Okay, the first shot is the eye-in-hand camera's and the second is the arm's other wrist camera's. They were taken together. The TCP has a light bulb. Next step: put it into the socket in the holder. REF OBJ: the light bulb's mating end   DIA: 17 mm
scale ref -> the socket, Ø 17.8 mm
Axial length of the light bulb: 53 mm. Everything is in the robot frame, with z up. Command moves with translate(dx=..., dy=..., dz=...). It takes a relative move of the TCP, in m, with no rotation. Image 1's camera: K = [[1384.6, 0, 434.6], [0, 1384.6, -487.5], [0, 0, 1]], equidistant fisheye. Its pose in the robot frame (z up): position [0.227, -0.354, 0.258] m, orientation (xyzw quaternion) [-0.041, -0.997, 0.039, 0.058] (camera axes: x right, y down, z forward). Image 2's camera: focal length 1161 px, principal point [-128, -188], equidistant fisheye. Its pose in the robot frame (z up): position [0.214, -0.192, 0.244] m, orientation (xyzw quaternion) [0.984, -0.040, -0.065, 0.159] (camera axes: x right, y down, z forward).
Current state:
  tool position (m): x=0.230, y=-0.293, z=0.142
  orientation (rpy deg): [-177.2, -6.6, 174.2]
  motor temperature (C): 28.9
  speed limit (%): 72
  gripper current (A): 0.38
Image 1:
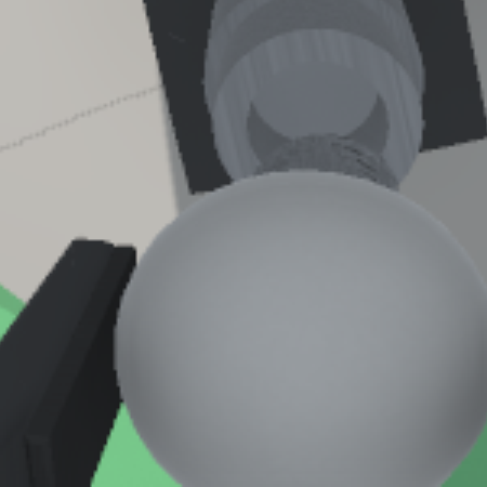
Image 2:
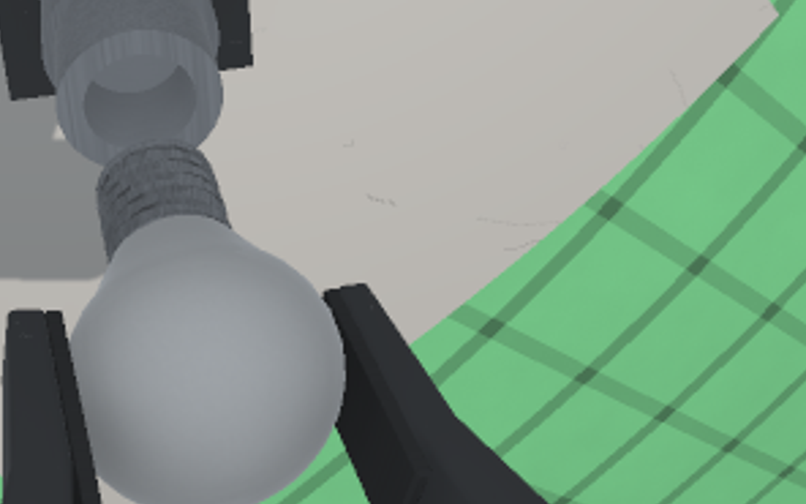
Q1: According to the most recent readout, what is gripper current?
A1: 0.38 A

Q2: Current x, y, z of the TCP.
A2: x=0.230, y=-0.293, z=0.142

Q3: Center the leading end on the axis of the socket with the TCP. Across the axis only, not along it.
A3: translate(dx=0.000, dy=-0.001, dz=0.000)
